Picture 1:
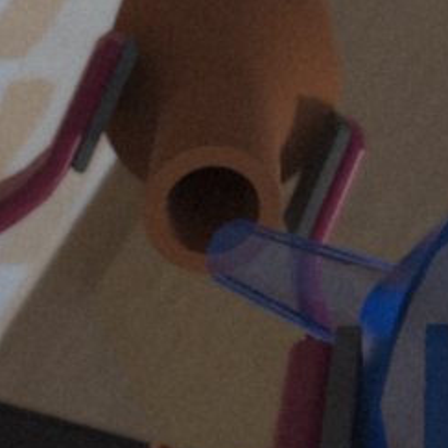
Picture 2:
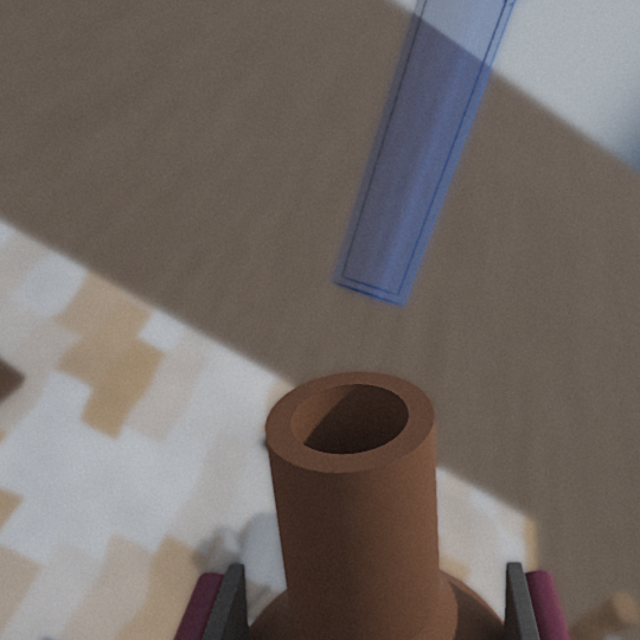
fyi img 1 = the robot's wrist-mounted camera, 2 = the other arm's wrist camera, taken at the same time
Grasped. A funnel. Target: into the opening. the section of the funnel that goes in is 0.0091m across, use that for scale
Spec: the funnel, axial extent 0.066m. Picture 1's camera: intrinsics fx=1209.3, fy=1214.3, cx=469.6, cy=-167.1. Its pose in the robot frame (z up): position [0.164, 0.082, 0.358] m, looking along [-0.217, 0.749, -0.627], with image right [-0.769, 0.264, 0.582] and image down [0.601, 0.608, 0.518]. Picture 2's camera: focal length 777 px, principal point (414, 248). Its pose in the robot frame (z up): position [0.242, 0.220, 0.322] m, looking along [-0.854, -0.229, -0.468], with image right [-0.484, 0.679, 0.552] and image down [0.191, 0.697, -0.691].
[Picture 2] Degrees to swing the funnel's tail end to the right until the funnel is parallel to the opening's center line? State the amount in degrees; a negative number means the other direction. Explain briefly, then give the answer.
Tip at (367, 294)
20 mm back along its center line: (434, 92)
If it were straight, that would be at (352, 79)
The difference has a component of 87.7 px to the right
At about 11.22 px/mm, that's 87.7 / 11.22 = 7.8 mm
Its tail end leans asin(7.8 / 20) = 23° that way, so its tip points to the left
Answer: -23

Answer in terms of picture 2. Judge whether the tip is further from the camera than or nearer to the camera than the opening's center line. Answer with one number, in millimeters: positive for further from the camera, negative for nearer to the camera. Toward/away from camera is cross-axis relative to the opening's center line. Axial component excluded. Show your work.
Picture 2: tip at (367, 294), opening at (350, 416)
Picture 1: tip at (236, 253), opening at (212, 210)
Let g be the gap along the axis, d the offset away from picture 2's camera, and s the offset to the right in picture 2
s ≈ 2.5 mm
In picture 2 it looks 11.0 mm out along the axis: 0.82 g + 0.57 d - 0.01 s = 11.0
In picture 1 it looks 4.5 mm out along the axis: 0.45 g - 0.86 d + 0.23 s = 4.5
Solving: g = 12.2 mm, d = 1.8 mm
Answer: 1.8

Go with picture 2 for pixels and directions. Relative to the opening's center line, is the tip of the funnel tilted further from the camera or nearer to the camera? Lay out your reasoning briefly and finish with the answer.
If it were straight, the funnel would be seen about 64° from end-on
It's seen about 87° from end-on
Its tail end leans 87 - 64 = 23° further from the camera, so its tip points nearer to the camera
Answer: nearer
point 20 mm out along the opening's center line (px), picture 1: (206, 301)
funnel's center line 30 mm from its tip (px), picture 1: (393, 319)
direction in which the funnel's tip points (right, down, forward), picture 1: [-0.63, 0.07, 0.77]
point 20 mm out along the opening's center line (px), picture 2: (333, 225)
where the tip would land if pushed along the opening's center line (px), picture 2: (374, 403)
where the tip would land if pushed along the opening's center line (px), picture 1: (237, 201)

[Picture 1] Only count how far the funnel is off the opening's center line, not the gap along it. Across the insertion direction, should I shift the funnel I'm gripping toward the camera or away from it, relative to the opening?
I should shift it away from the camera.

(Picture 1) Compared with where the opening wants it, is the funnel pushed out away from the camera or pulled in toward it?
Pulled in
